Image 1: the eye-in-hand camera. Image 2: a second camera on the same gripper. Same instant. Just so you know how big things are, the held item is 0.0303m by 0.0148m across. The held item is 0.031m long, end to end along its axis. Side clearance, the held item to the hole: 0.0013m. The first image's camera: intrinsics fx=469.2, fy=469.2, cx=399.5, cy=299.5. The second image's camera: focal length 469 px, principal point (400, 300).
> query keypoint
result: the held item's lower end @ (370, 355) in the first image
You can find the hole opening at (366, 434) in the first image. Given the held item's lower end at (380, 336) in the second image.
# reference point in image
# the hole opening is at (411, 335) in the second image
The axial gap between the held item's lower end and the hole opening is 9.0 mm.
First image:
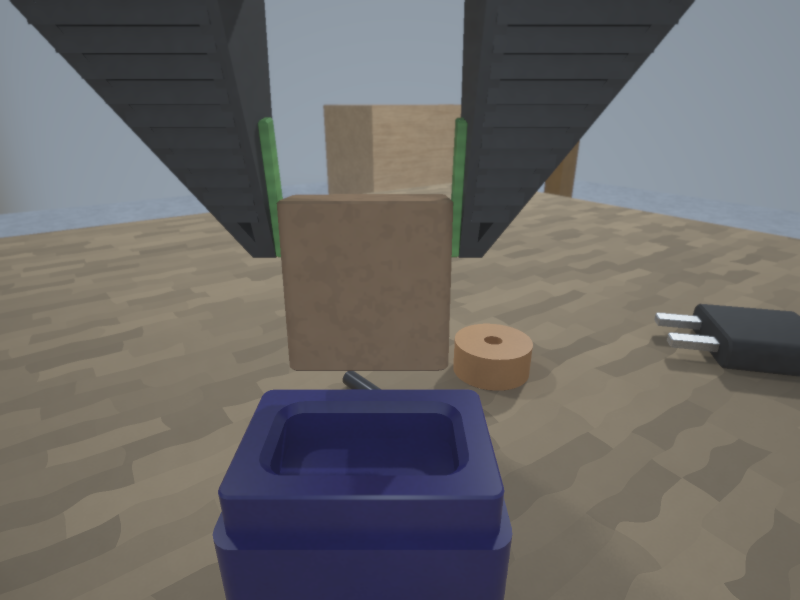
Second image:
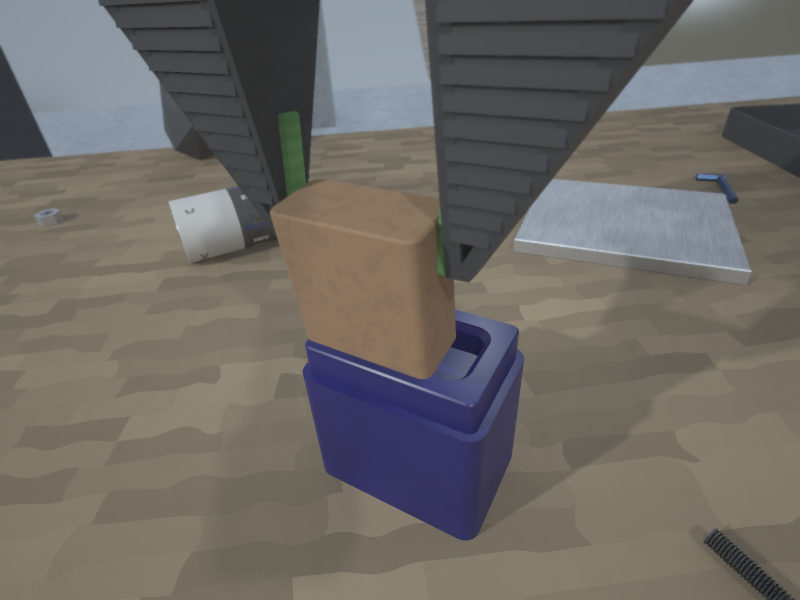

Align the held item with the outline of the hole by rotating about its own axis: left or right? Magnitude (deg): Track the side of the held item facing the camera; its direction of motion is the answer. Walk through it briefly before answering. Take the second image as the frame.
Across its bottom, its midline runs from (325, 319) to (442, 357)
Matched to the hole, that would run from (325, 319) to (442, 357)
So it's rolled about 0°
Final answer: 0 degrees
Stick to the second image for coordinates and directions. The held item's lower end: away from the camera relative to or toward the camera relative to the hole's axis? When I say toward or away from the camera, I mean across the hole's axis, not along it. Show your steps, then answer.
The second image: bottom at (380, 336), hole at (411, 335)
The first image: bottom at (370, 355), hole at (366, 434)
Let g be the gap along the axis, d the offset away from the second image's camera, and s the offset to the right in the second image
s ≈ -7.2 mm
In the second image it looks 0.1 mm out along the axis: 0.78 g + 0.63 d + 0.03 s = 0.1
In the first image it looks 15.2 mm out along the axis: 0.78 g - 0.56 d - 0.29 s = 15.2
Solving: g = 9.1 mm, d = -10.8 mm
Final answer: Toward
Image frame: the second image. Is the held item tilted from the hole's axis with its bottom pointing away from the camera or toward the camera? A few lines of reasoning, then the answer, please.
If it were straight, the held item would be seen about 51° from end-on
It's seen about 47° from end-on
Its top leans 51 - 47 = 4° toward the camera, so its bottom points away from the camera
Final answer: Away
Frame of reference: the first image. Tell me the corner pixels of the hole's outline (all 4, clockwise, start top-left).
(287, 406), (451, 406), (461, 468), (264, 468)
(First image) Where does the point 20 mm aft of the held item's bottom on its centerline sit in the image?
(368, 258)
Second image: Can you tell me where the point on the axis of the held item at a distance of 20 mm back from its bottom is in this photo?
(367, 260)
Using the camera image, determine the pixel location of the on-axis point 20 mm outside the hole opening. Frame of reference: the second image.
(408, 264)
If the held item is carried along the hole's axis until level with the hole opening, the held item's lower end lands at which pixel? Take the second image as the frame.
(383, 368)
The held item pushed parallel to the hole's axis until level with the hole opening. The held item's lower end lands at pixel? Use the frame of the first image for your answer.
(371, 393)
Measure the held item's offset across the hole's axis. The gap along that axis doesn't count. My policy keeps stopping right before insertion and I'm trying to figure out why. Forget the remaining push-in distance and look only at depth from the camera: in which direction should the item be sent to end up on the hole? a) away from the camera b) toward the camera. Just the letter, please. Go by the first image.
b
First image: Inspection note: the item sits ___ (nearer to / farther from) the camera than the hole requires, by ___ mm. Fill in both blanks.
Farther from, 13.0 mm
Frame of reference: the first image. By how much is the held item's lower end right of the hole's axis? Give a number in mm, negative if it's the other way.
1.3
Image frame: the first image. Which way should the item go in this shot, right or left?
It should go left.
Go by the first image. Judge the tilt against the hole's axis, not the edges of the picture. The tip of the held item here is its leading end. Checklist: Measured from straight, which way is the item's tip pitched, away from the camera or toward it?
The tip is pitched 6° toward the camera.
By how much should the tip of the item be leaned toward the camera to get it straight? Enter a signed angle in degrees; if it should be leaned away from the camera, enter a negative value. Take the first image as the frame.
-6°
